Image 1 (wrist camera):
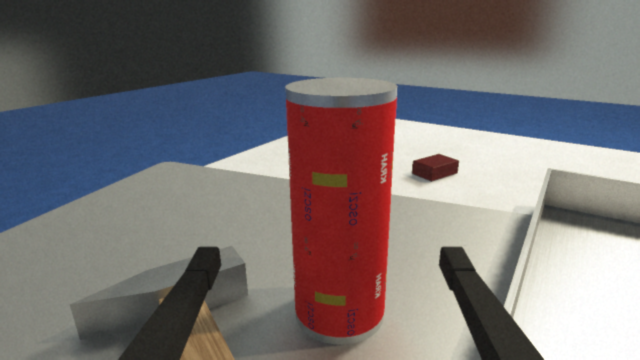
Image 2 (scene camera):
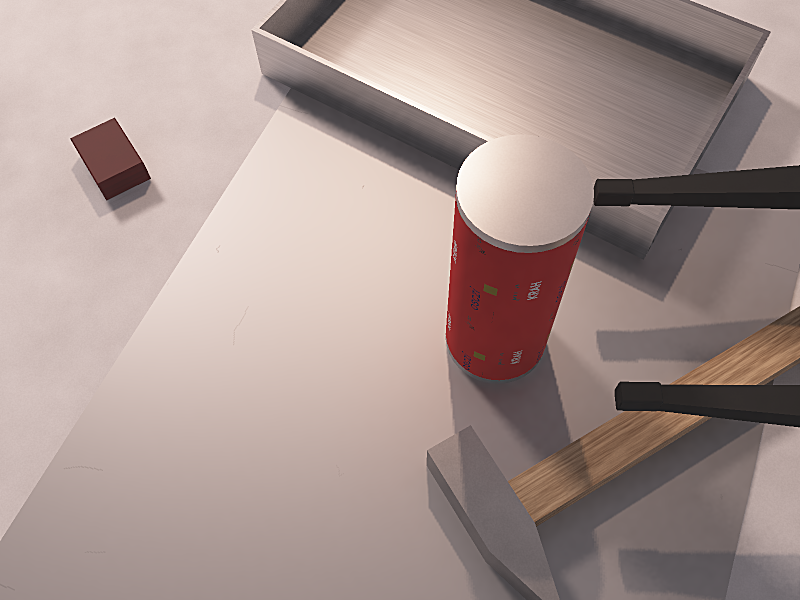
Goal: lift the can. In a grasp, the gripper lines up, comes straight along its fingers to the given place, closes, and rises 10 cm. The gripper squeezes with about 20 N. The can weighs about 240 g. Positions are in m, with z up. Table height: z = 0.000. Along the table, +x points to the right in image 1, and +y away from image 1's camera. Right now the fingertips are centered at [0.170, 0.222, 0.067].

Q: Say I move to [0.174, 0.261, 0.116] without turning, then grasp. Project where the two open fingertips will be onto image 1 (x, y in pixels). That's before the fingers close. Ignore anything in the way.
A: [236, 126] and [435, 125]

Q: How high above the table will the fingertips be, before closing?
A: 0.116 m

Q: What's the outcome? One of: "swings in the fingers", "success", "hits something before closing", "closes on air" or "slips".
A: success

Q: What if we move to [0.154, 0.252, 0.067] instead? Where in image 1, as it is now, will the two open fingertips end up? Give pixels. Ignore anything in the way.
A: [201, 224] and [390, 223]

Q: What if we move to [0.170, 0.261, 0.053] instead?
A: [239, 238] and [416, 237]

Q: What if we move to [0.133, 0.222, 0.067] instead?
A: [138, 257] and [355, 257]

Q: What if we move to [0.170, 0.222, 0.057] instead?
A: [223, 276] and [437, 276]

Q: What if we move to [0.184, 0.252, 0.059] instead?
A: [263, 237] and [449, 237]

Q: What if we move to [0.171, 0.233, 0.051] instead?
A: [230, 273] and [431, 273]

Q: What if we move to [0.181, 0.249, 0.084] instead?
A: [251, 195] and [449, 194]

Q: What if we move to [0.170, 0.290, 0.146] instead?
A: [234, 56] and [418, 54]
